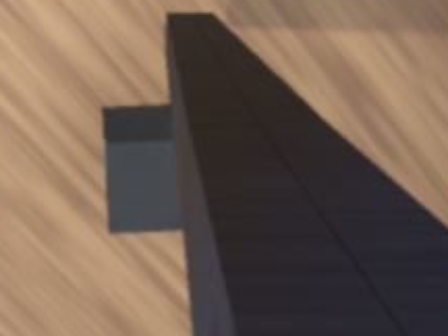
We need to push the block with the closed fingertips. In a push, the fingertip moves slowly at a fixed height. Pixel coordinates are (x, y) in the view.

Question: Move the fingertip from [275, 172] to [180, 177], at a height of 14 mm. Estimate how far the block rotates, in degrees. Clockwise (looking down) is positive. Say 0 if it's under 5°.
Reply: 0
